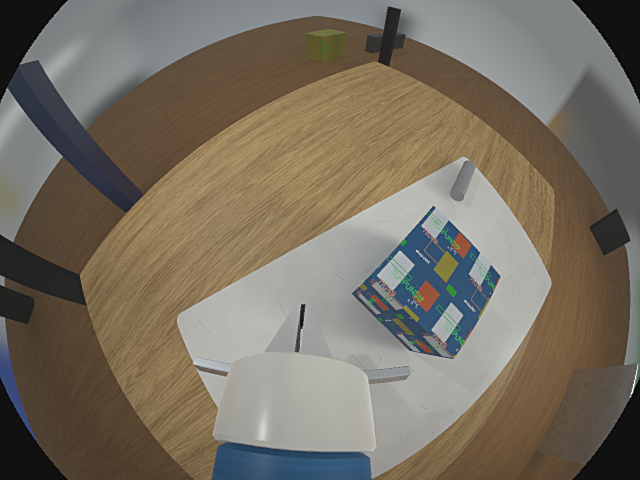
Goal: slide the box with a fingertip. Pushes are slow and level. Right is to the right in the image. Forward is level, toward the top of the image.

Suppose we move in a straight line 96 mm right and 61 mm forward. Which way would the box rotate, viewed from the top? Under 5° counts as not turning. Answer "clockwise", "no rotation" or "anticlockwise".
clockwise

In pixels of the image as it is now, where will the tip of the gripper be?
[417, 233]

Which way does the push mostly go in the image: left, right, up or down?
right
